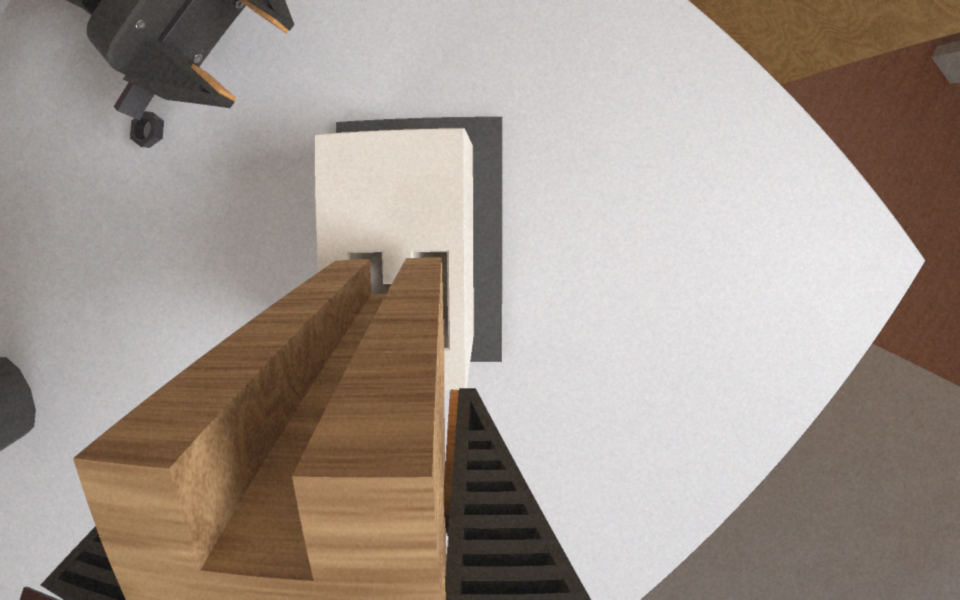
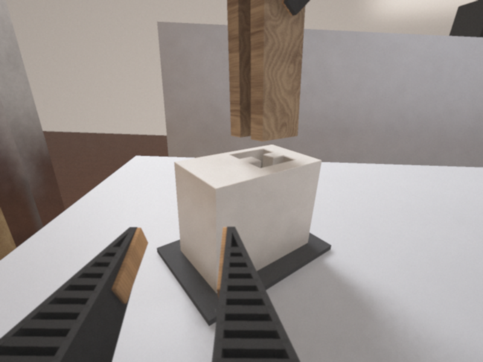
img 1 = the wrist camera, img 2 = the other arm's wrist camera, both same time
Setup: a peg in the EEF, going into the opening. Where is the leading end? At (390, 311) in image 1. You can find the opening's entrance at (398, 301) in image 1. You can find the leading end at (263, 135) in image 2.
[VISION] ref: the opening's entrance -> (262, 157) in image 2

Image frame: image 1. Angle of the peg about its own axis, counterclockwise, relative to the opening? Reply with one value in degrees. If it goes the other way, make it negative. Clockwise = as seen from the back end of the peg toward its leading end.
1
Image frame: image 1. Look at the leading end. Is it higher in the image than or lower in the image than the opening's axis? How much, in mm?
0.0 mm
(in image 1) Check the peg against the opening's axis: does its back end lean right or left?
Right
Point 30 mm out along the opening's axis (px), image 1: (382, 320)
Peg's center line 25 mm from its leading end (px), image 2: (264, 102)
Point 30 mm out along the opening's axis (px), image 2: (265, 119)
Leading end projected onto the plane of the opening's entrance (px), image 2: (262, 156)
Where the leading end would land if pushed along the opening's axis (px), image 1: (398, 300)
